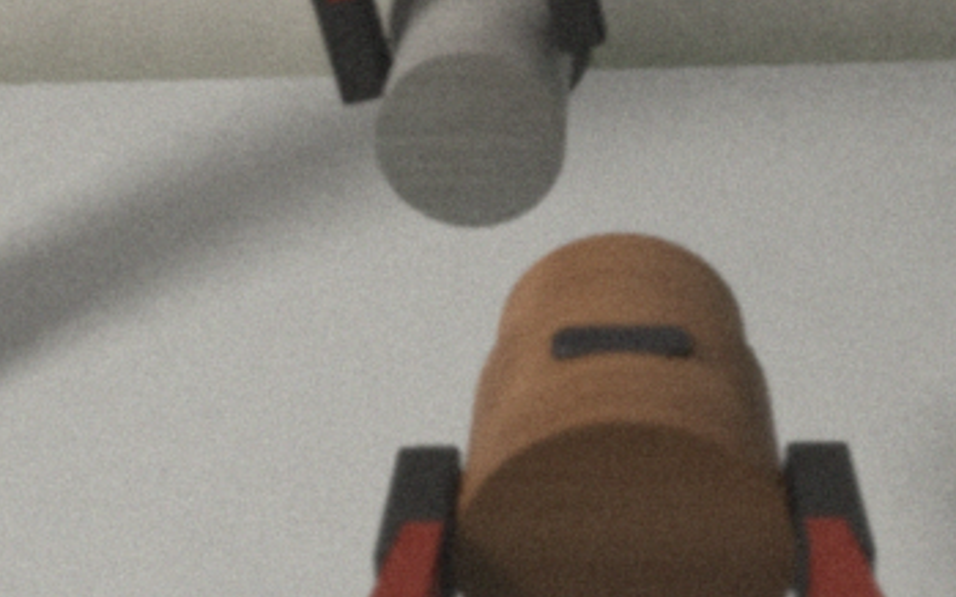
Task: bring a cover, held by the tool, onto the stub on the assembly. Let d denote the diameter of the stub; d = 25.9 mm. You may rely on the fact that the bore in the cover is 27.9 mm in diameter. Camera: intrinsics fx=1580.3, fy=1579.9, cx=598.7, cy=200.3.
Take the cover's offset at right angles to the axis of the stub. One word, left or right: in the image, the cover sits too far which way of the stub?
right
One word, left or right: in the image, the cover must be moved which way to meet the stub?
left
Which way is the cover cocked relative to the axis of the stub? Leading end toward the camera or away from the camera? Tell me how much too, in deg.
0.0 deg
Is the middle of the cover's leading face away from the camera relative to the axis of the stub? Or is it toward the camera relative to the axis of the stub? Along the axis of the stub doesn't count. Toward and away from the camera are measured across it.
Away
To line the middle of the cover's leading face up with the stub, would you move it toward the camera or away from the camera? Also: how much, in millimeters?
Toward, 14 mm
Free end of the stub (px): (470, 142)
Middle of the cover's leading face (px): (621, 341)
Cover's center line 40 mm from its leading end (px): (624, 545)
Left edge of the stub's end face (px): (373, 134)
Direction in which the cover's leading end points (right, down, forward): [0.01, -0.44, 0.90]
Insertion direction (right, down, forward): [0.01, -0.44, 0.90]
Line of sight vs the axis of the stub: 24.5 deg
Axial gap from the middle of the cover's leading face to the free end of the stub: 24 mm
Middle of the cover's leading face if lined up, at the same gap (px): (454, 225)
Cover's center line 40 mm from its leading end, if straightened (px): (624, 545)
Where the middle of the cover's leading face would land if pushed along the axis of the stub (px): (619, 249)
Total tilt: 0.0 deg
